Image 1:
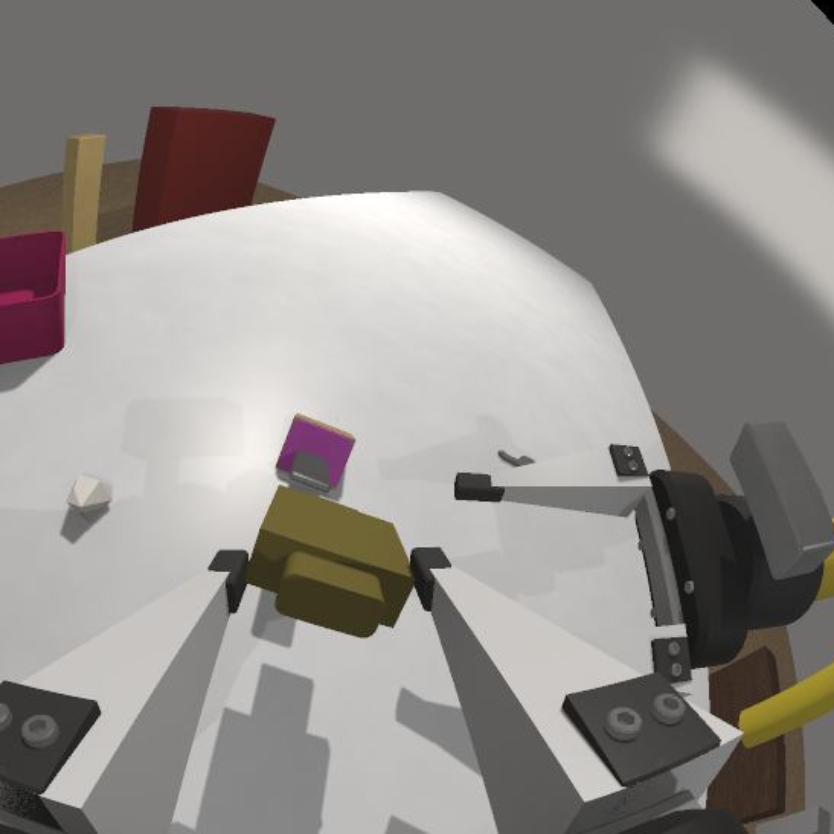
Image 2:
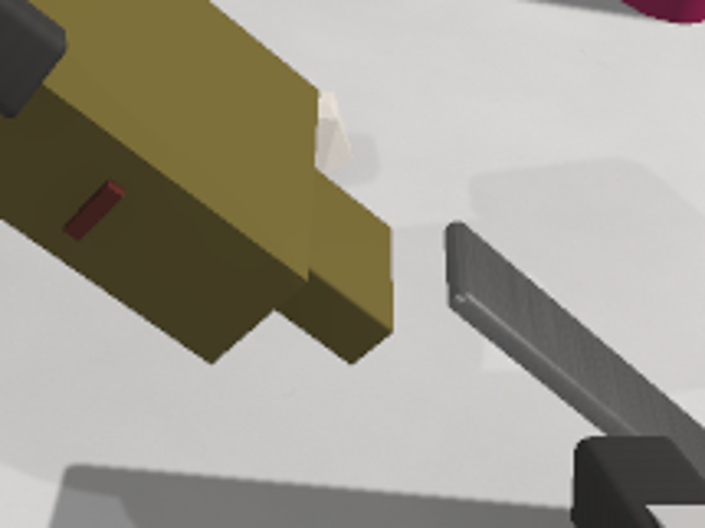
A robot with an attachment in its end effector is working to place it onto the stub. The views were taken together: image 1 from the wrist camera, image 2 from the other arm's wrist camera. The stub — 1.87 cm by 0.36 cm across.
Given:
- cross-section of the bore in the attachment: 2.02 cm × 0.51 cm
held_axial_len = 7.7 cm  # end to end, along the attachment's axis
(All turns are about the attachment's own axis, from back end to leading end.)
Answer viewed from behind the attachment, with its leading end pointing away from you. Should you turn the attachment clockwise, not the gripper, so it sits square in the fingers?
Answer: No

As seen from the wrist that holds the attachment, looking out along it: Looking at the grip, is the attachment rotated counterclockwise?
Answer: No

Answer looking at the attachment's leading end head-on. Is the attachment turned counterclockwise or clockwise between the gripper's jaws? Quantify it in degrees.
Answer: Counterclockwise, 20°

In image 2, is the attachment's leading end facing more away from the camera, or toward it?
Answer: Away
